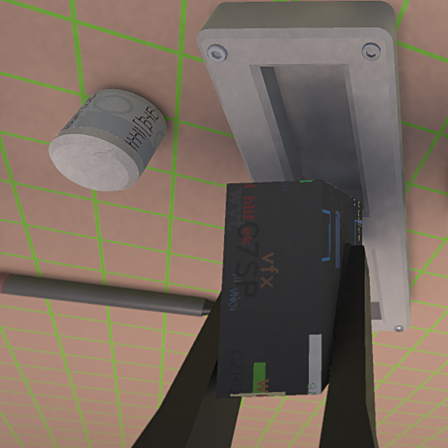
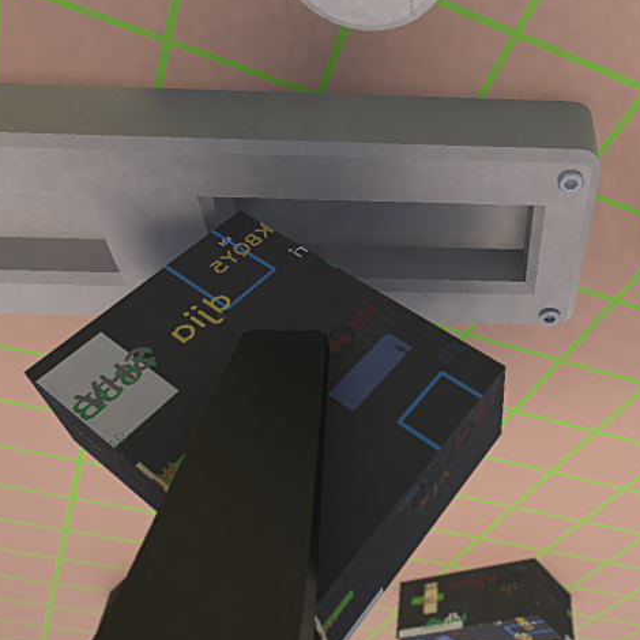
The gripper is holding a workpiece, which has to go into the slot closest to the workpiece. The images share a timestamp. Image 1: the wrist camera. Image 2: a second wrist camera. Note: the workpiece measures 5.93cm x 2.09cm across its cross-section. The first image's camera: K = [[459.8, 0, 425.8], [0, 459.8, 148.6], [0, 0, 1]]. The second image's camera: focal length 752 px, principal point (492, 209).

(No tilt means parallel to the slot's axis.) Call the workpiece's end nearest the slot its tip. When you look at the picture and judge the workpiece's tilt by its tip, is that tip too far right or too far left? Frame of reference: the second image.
The tip is too far right.
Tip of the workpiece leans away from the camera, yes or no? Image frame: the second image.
No
